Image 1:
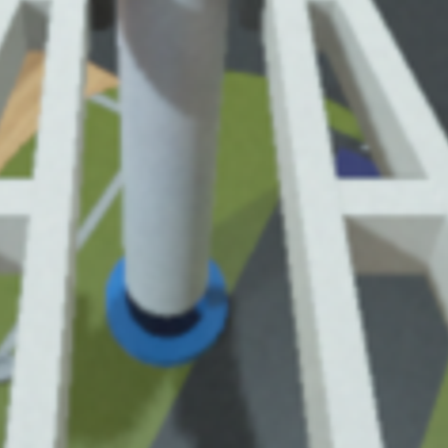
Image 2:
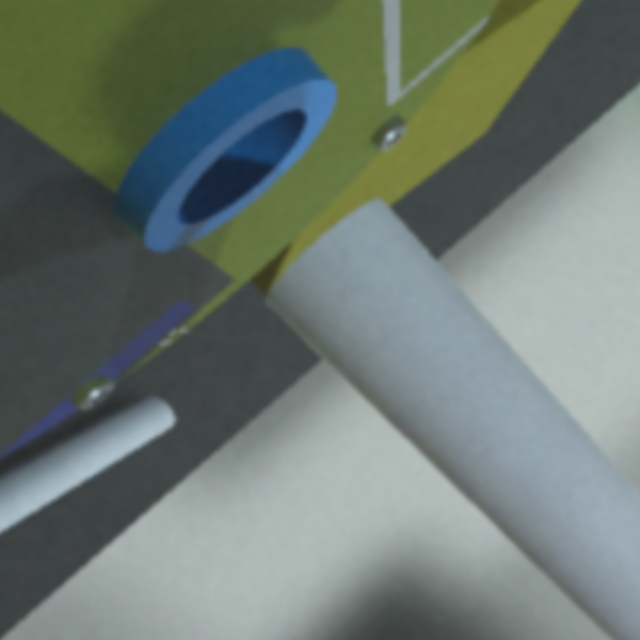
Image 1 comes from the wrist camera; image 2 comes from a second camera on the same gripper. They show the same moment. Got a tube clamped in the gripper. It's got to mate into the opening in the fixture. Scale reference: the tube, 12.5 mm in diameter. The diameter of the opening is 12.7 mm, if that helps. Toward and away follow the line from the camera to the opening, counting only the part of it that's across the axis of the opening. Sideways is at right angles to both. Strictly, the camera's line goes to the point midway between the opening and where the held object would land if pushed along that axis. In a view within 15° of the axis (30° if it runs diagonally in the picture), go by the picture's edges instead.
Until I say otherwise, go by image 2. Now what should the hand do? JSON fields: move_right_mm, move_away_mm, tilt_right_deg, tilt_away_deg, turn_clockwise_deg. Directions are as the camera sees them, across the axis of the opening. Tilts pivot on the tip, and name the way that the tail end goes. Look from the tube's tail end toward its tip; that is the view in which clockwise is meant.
{"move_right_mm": -0.1, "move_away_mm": 0.0, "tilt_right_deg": 0, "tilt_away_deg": 0, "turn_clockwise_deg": 0}
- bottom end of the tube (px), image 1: [166, 273]
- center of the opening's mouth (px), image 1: [166, 296]
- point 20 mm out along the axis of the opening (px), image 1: [168, 226]
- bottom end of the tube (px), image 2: [325, 252]
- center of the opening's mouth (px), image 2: [244, 168]
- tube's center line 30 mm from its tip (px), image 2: [588, 528]
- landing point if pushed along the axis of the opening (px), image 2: [244, 167]
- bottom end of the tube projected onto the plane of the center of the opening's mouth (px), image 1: [166, 296]
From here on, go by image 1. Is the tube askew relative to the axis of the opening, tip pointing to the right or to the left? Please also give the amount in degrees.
0.0°
